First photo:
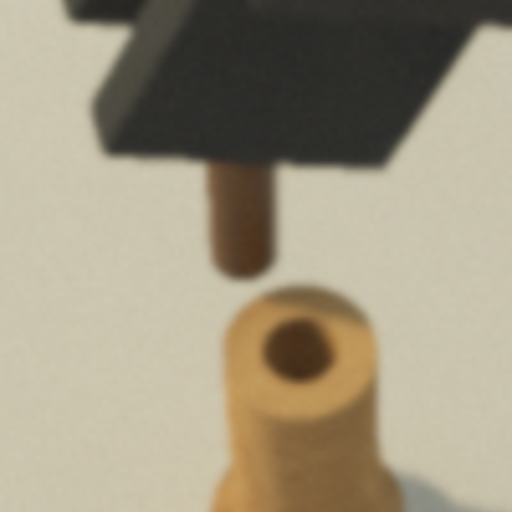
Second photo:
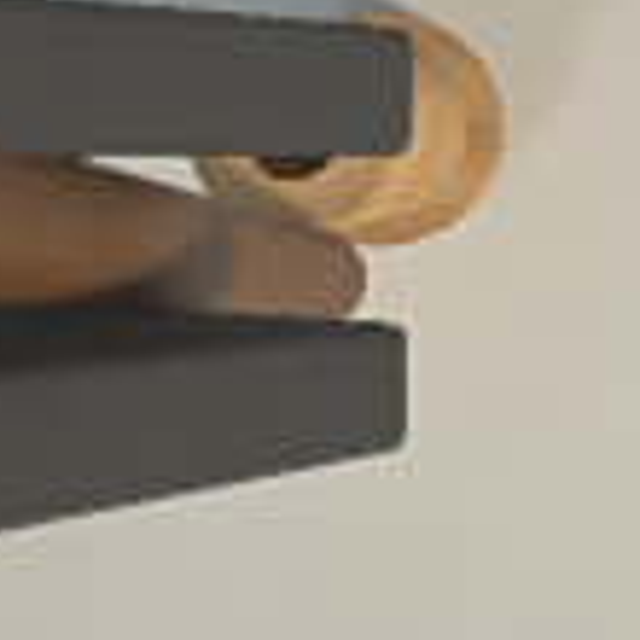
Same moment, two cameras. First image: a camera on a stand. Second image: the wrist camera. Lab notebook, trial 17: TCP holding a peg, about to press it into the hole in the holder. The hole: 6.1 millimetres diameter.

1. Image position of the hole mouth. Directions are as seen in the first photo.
[299, 350]
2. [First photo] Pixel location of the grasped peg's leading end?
[244, 250]
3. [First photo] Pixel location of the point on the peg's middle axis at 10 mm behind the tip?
[242, 191]
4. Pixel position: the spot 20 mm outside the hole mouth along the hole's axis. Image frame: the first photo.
[293, 207]
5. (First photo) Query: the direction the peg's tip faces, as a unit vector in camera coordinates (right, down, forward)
[-0.06, 0.51, 0.86]
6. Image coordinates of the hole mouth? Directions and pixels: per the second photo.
[290, 128]
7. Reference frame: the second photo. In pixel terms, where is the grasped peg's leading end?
[318, 280]
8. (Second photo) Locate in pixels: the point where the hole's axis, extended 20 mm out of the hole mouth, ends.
[190, 127]
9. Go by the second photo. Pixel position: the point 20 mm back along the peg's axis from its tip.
[225, 262]
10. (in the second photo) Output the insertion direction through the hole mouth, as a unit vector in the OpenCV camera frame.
[0.05, 0.04, 1.00]
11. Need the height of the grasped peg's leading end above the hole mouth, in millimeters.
2.5
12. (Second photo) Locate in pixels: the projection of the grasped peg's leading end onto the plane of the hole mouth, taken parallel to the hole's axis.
[328, 277]
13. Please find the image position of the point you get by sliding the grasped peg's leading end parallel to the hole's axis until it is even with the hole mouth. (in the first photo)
[245, 268]
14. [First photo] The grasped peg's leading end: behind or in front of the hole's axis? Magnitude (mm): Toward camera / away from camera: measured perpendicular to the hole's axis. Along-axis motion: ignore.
7.9 mm behind
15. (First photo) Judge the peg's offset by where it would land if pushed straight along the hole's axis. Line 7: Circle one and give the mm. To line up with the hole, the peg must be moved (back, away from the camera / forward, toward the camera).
Forward, toward the camera, 7.9 mm
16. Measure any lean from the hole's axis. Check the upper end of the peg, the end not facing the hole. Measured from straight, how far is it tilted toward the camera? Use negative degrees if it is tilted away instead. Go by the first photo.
6°
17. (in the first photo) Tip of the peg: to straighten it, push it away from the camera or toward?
Toward
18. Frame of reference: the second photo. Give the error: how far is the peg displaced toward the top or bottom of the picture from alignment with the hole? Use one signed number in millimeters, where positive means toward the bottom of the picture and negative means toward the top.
+8.5 mm
